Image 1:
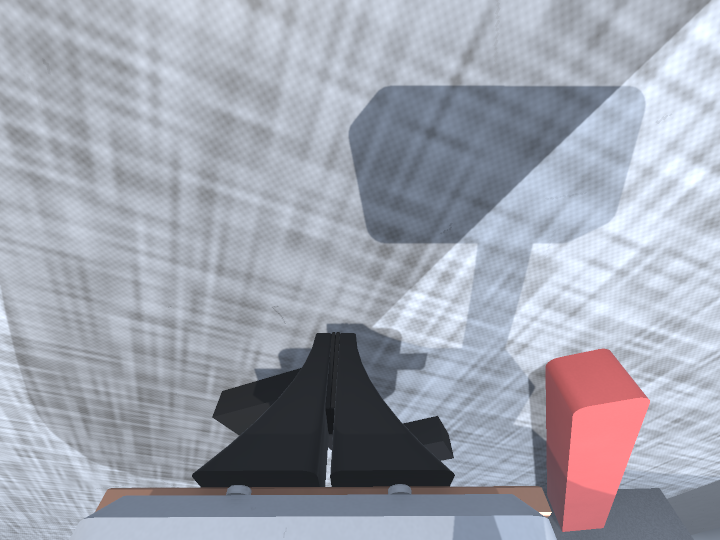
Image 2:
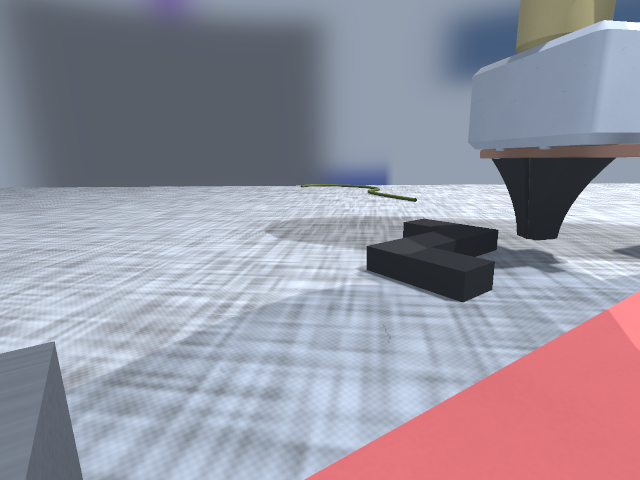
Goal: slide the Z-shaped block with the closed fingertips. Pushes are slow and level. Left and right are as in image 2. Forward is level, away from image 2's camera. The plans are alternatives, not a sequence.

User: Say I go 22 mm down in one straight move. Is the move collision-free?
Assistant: No.

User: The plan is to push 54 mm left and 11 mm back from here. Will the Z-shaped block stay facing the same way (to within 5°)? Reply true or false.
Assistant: false

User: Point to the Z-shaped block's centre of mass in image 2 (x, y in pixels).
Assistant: (437, 248)

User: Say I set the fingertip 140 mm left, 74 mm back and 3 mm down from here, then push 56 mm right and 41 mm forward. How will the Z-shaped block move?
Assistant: It slides along with almost no turn.

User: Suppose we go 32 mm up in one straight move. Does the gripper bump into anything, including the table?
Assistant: No

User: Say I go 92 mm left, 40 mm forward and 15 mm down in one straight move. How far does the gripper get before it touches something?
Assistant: About 16 mm

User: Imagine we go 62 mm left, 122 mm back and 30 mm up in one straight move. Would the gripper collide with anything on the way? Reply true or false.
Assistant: false

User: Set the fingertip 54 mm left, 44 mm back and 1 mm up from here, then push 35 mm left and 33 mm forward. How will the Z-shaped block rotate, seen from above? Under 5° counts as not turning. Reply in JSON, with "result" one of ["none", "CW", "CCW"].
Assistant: {"result": "CW"}

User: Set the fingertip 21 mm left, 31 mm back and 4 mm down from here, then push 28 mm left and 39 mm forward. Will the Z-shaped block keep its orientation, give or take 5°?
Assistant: No.

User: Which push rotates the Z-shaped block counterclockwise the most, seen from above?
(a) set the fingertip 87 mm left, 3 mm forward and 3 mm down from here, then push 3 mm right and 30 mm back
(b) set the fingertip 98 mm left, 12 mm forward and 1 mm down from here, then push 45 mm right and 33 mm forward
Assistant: (a)
